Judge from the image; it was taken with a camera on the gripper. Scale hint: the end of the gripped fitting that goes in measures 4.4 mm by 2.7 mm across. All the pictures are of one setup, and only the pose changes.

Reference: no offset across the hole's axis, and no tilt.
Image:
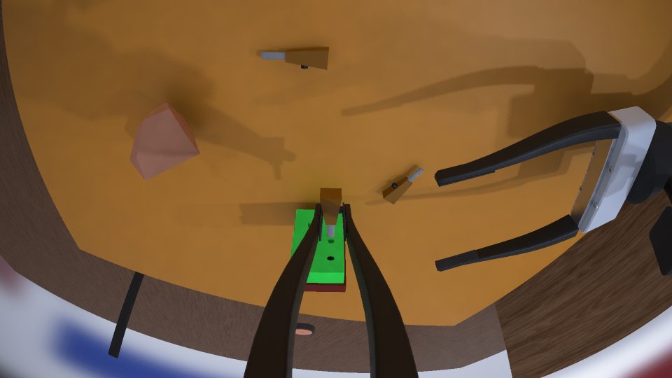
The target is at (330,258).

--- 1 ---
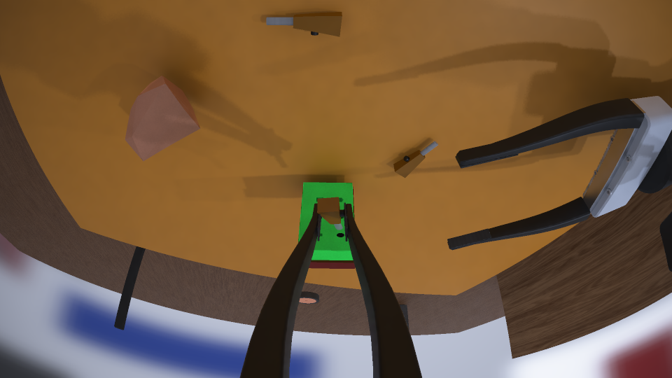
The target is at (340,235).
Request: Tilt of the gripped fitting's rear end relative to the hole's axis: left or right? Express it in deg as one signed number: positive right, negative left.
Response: -10
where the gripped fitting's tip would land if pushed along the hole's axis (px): (338,235)
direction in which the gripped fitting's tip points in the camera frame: [0.16, 0.44, 0.88]

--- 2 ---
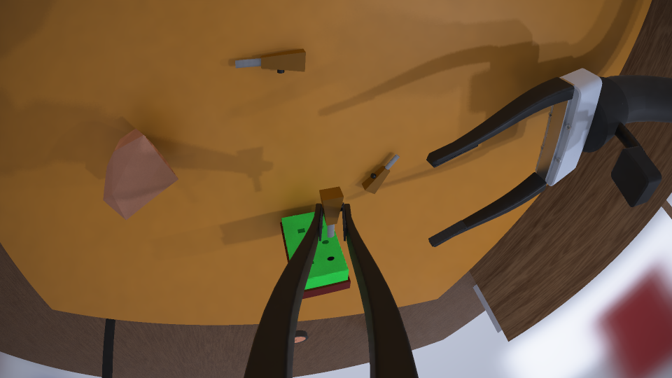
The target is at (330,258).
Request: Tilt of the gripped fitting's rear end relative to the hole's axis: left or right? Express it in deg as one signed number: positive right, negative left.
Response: 0
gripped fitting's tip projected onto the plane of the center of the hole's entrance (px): (330,258)
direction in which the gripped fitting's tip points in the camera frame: [-0.03, 0.72, 0.70]

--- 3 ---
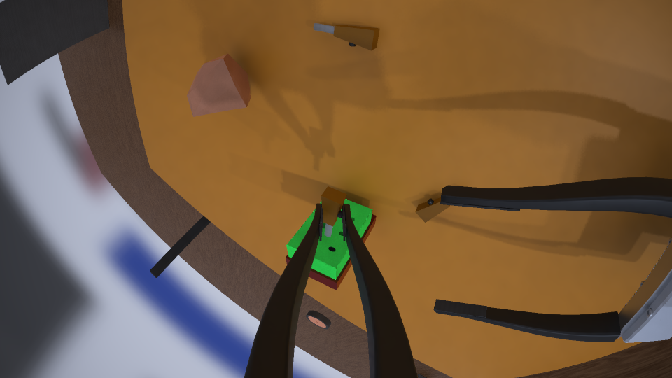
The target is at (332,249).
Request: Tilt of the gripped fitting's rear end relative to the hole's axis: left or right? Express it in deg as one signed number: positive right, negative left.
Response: 5
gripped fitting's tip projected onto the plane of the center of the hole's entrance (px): (327,246)
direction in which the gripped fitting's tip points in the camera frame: [-0.12, 0.68, 0.72]

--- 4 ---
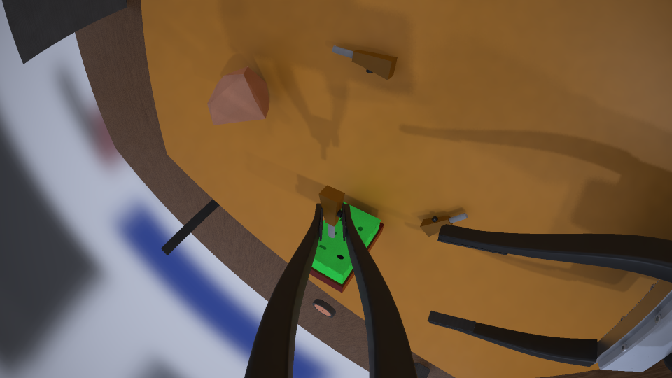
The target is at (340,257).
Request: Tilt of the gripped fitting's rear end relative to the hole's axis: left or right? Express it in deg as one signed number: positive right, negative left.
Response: -1
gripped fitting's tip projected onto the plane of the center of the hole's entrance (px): (331,258)
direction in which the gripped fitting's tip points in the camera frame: [-0.02, 0.71, 0.70]

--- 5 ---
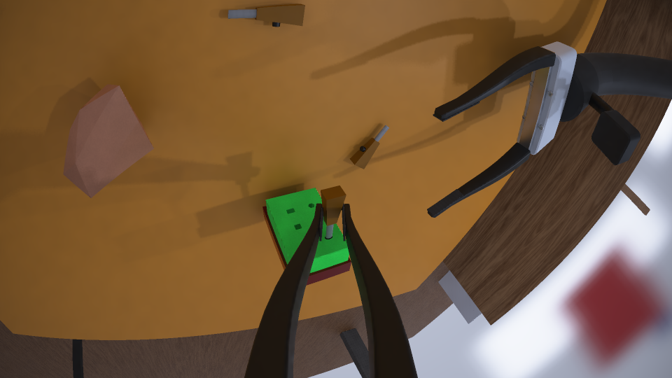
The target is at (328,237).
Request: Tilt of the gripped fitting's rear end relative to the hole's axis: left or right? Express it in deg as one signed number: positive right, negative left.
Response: 0
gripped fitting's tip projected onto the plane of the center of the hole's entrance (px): (328,237)
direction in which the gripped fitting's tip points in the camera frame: [-0.08, 0.74, 0.67]

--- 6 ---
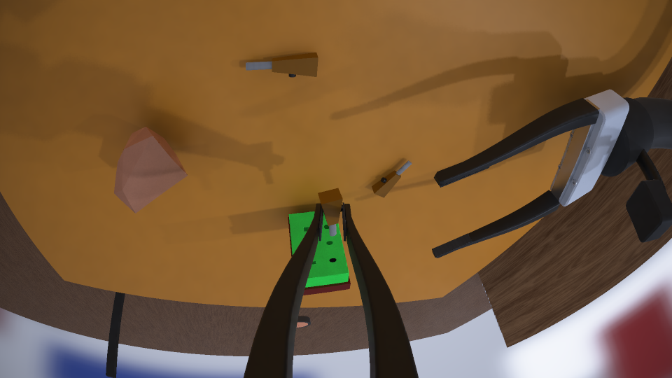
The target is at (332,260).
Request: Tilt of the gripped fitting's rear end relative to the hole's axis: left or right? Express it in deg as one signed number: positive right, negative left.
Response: -3
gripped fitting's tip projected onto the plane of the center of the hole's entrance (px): (332,257)
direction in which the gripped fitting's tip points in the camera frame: [0.03, 0.66, 0.75]
